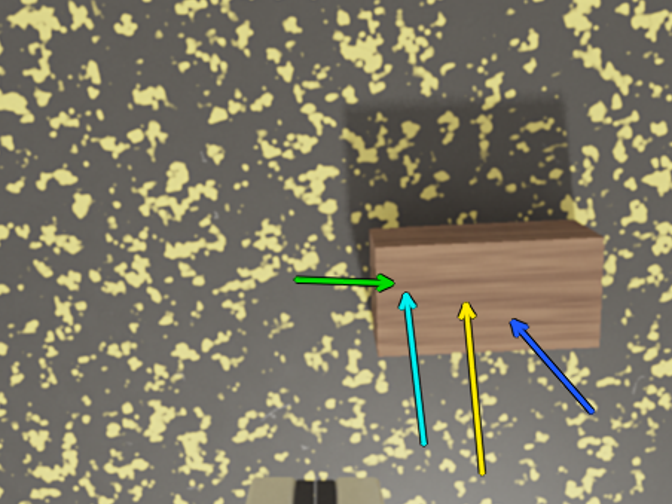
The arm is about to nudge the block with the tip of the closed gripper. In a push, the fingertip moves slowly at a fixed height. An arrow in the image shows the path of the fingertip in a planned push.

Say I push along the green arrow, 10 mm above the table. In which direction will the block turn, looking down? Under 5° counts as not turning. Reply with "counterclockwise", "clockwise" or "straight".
straight
